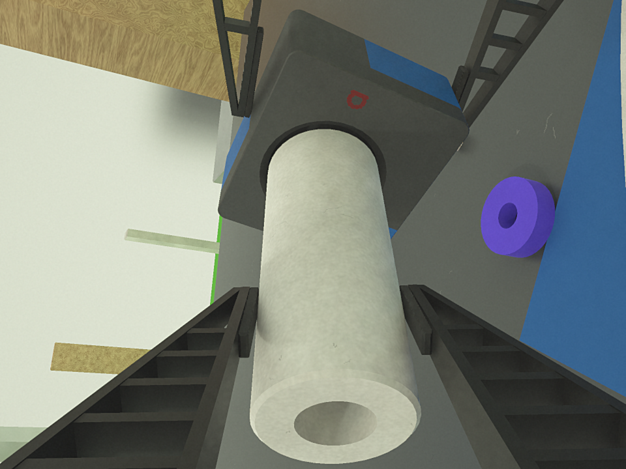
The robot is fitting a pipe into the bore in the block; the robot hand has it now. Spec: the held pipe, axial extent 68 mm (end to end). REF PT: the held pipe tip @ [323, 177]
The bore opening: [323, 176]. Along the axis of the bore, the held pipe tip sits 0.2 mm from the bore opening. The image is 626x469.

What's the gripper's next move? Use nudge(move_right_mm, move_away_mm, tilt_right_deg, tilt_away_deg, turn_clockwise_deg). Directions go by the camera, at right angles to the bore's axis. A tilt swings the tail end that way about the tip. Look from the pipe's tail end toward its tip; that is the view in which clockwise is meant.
nudge(0.0, 0.1, 0, 0, 0)
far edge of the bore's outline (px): [325, 219]
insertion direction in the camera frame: [-0.02, -0.66, 0.75]
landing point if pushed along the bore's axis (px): [323, 176]
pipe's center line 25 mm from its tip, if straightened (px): [326, 244]
